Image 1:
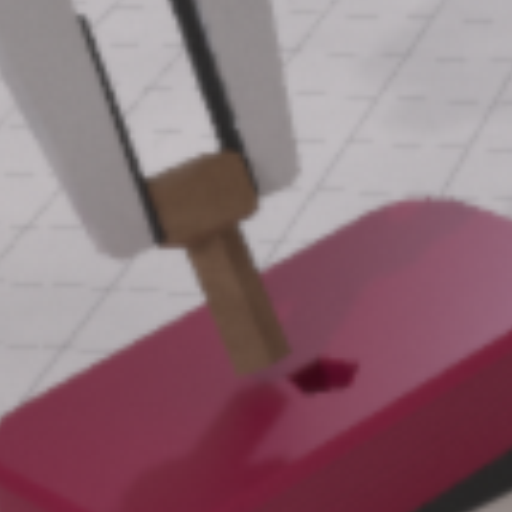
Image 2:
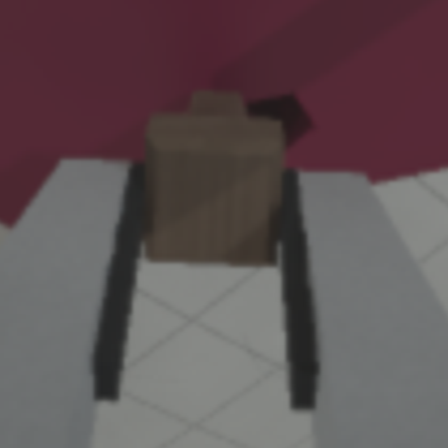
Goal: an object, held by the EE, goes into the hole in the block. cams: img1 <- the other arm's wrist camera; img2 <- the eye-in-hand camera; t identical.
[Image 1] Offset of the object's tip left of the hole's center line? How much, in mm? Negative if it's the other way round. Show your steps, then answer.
Tip at (261, 364), hole at (324, 375)
Gap along the axis ≈ 3.0 mm
Pushed straight in, it lands at (265, 385)
Its miss has a component of 59.5 px left
Scale that way ≈ 7.77 px/mm
Offset = 59.5 / 7.77 = 7.7 mm
So: 7.7
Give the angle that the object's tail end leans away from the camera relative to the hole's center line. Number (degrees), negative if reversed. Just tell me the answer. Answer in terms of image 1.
20
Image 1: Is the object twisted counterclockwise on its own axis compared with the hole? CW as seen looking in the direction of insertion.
no
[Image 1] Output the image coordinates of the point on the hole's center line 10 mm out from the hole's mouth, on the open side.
(311, 305)
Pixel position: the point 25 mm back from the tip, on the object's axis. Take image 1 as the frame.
(183, 175)
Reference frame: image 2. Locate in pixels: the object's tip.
(216, 121)
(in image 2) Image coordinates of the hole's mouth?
(275, 125)
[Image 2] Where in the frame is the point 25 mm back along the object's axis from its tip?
(212, 202)
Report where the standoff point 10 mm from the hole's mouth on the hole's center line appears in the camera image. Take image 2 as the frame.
(283, 184)
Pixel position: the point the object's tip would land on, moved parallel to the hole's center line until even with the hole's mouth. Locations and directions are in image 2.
(215, 104)
